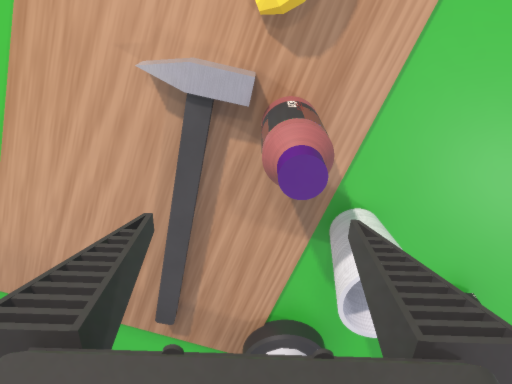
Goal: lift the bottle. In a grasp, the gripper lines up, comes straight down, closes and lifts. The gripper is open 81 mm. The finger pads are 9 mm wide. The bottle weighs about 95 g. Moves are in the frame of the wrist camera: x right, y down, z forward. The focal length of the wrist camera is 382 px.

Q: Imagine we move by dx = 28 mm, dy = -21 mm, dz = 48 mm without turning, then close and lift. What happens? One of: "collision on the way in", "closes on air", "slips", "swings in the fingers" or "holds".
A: closes on air

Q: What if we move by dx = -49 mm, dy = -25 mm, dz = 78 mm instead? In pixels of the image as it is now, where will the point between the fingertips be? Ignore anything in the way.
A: [173, 174]

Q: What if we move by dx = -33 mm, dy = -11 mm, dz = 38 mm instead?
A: [188, 197]
